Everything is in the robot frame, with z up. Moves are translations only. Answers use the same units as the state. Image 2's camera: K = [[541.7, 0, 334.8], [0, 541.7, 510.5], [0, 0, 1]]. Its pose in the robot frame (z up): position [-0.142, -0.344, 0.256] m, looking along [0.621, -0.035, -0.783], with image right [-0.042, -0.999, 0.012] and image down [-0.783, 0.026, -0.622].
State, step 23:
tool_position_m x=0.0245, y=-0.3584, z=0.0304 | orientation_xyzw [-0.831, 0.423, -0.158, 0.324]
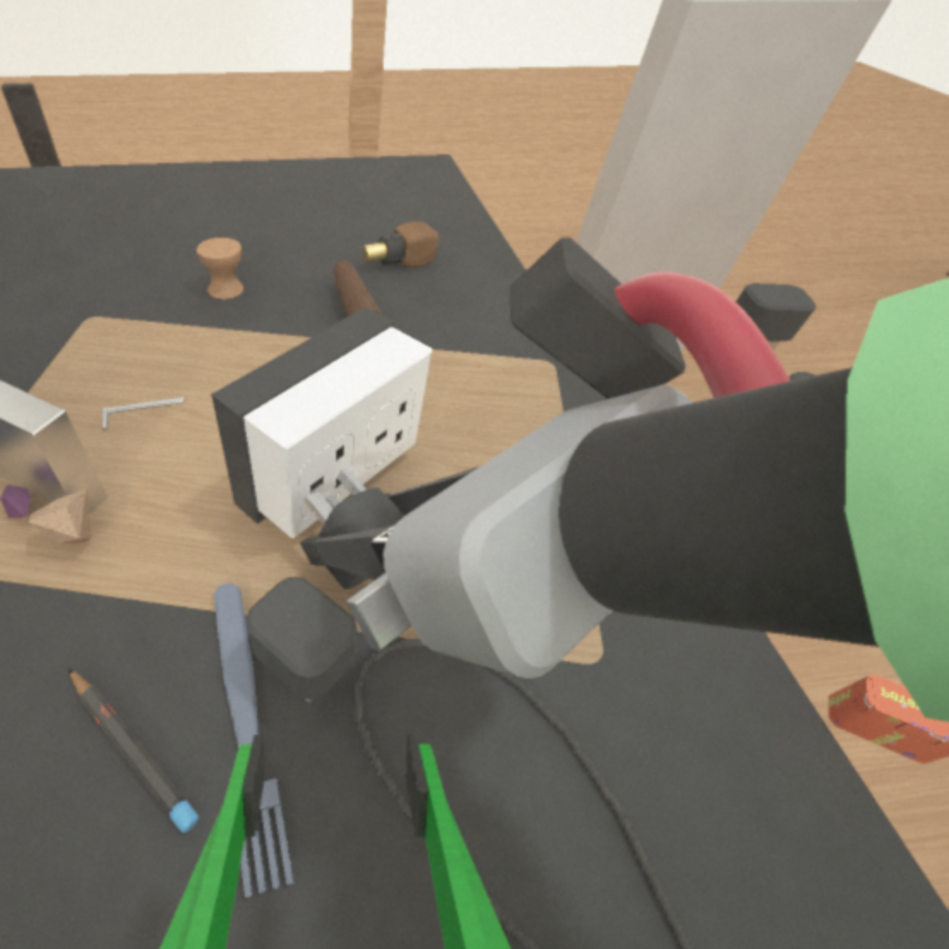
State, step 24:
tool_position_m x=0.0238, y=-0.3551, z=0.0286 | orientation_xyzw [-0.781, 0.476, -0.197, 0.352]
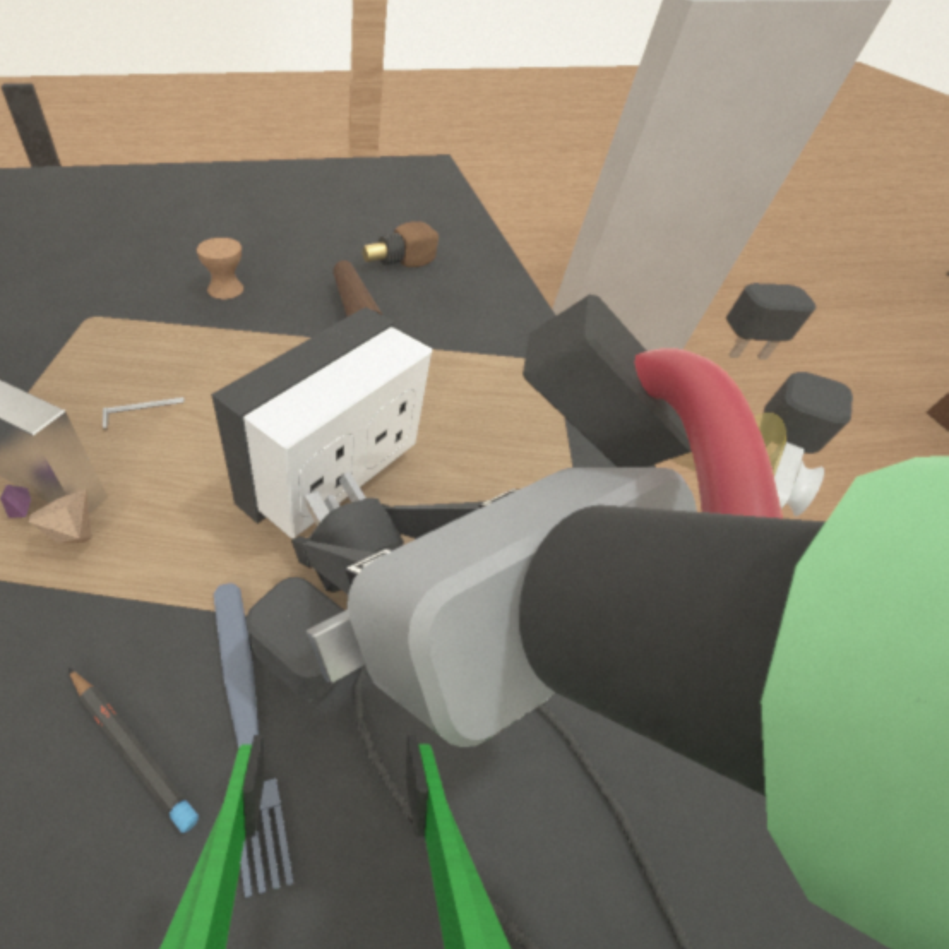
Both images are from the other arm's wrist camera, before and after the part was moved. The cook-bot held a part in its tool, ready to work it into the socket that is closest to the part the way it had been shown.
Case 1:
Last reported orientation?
[-0.781, 0.476, -0.197, 0.352]
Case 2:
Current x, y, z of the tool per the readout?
x=0.0238, y=-0.3551, z=0.0286
